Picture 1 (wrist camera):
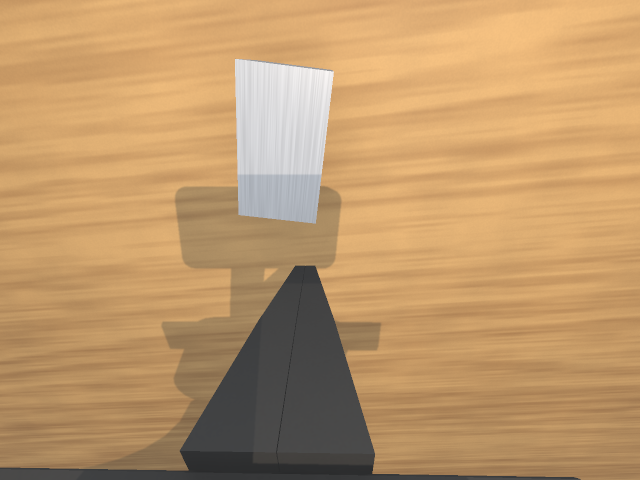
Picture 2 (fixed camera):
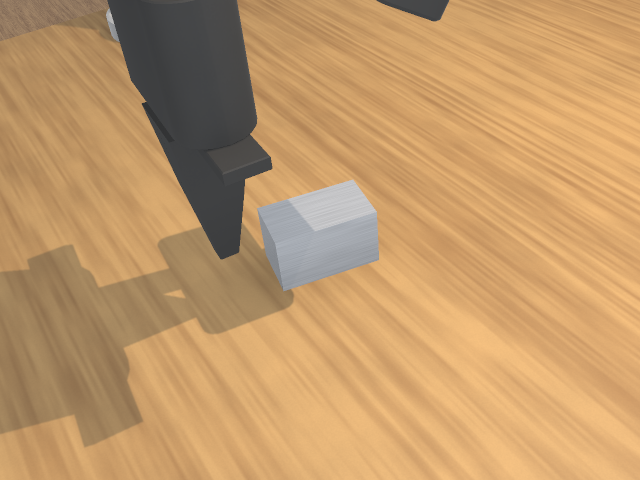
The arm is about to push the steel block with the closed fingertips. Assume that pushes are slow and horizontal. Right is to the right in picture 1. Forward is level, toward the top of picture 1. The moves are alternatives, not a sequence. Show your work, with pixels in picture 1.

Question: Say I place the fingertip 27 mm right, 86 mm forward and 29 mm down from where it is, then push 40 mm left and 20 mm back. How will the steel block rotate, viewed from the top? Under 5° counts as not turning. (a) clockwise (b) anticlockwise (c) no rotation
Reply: Center of mass: (286, 141)
Path: (374, 47) to (273, 103)
Looking along the push, its line passes 15 mm right of the center of mass.
Pushing on the right turns it counterclockwise.
Answer: b

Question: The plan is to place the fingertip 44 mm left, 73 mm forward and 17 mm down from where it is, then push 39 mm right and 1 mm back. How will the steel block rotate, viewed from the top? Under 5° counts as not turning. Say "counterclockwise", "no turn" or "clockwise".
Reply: Center of mass: (286, 141)
Path: (188, 86) to (291, 90)
Looking along the push, its line passes 19 mm left of the center of mass.
Pushing on the left turns it clockwise.
Answer: clockwise
